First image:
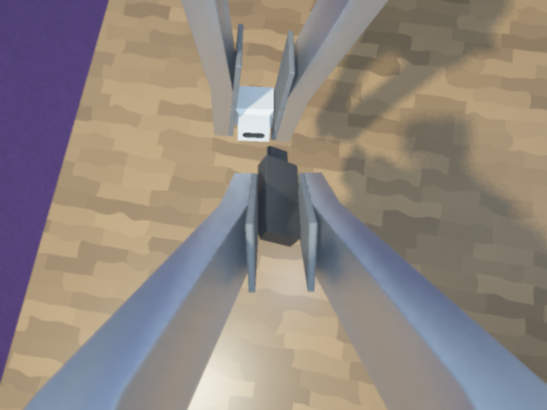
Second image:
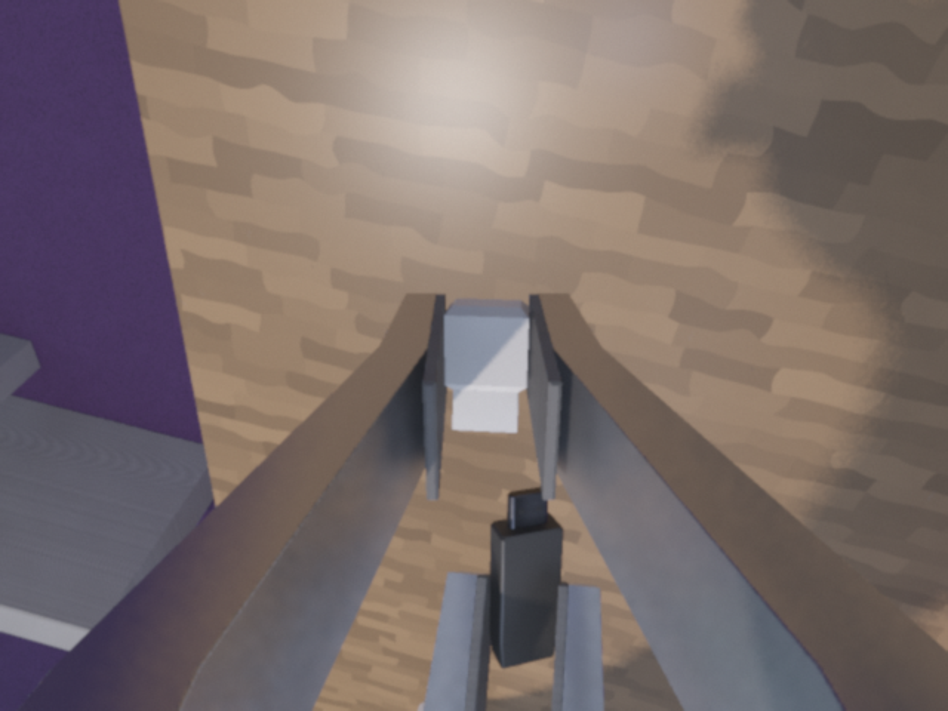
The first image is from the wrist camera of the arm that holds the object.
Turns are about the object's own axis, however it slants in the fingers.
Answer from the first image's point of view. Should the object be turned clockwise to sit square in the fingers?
No
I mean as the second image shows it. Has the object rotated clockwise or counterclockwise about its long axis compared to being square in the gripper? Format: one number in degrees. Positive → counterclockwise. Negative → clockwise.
28
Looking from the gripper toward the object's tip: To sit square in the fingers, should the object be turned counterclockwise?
Yes
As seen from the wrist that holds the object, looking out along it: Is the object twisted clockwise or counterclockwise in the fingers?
Clockwise
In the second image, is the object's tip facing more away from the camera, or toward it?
Toward
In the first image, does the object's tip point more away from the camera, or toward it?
Away
